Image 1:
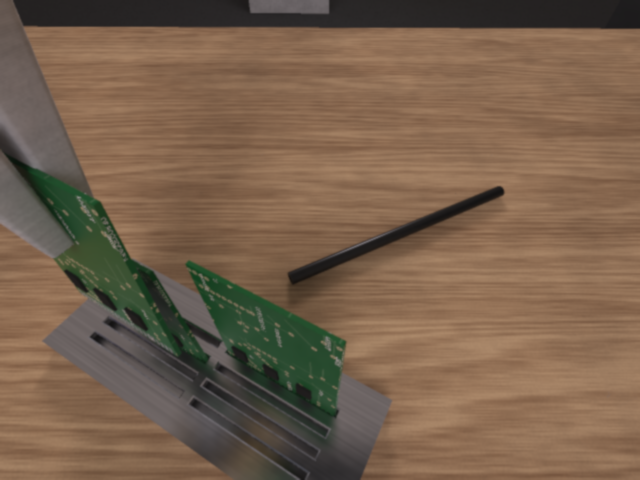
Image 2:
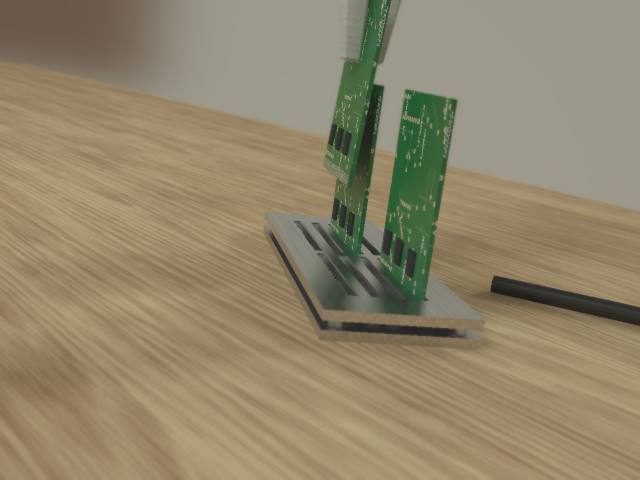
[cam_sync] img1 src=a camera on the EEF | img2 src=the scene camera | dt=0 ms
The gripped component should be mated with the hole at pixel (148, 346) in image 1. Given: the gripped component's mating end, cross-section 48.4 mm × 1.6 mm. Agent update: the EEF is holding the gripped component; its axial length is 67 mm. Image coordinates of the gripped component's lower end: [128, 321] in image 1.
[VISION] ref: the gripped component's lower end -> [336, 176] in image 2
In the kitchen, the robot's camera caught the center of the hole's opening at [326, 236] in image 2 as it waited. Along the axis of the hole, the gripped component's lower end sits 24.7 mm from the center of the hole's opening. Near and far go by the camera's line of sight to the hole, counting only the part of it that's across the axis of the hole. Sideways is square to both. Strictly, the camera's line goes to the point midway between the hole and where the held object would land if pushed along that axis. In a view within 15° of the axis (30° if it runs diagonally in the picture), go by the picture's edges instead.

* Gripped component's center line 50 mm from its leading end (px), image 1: [59, 220]
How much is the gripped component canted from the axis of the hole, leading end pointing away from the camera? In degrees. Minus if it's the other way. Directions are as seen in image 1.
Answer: 0
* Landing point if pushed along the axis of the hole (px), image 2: [327, 238]
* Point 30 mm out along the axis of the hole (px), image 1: [116, 311]
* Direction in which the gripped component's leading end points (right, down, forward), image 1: [-0.05, 0.68, 0.74]
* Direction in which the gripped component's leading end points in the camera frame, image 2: [-0.20, 0.96, 0.21]
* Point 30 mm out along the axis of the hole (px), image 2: [336, 161]
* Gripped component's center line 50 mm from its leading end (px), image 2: [363, 45]
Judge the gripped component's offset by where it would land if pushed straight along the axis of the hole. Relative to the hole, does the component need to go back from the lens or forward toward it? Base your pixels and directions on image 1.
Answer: Back from the lens, 3 mm.
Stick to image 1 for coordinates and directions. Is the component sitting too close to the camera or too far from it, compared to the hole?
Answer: Too close
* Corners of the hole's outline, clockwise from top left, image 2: [311, 222], [318, 223], [342, 252], [335, 251]
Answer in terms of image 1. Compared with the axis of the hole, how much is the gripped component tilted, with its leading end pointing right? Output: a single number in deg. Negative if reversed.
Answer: -4
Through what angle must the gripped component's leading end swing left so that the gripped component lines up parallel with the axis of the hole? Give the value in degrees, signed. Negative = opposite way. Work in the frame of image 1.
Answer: -4
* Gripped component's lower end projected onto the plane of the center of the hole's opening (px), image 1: [153, 349]
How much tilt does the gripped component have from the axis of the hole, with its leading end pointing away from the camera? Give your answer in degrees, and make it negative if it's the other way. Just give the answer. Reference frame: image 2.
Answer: 0
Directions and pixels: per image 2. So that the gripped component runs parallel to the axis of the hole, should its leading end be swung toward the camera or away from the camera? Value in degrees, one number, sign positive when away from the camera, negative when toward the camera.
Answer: 0
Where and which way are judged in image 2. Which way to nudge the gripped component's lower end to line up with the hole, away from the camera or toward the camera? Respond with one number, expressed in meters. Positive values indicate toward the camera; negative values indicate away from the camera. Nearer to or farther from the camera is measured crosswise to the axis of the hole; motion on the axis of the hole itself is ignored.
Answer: -0.003
